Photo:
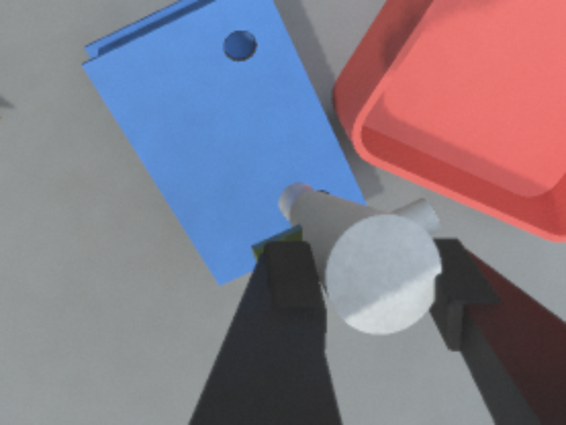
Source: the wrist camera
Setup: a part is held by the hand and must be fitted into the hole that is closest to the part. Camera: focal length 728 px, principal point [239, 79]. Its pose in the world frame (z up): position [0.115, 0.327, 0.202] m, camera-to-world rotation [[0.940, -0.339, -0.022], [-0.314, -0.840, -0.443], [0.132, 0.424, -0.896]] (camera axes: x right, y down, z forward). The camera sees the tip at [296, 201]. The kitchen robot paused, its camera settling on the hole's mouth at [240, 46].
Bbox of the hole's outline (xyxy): [224, 31, 255, 60]
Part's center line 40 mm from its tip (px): [362, 256]
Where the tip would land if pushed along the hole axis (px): [248, 65]
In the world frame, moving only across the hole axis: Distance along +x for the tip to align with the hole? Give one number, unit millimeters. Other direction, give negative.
0
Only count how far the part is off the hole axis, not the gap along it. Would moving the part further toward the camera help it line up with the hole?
Yes
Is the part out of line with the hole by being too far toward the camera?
No
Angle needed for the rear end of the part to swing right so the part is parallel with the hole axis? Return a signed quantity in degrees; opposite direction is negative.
-9
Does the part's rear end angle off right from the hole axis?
Yes
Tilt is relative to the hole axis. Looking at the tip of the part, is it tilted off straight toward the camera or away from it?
Away
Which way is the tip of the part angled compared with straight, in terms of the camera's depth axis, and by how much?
Away from the camera, 21°
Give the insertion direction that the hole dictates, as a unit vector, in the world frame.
[0.00, 0.00, -1.00]
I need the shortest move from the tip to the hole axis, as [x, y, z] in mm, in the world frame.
[-0.4, 6.5, 0.0]
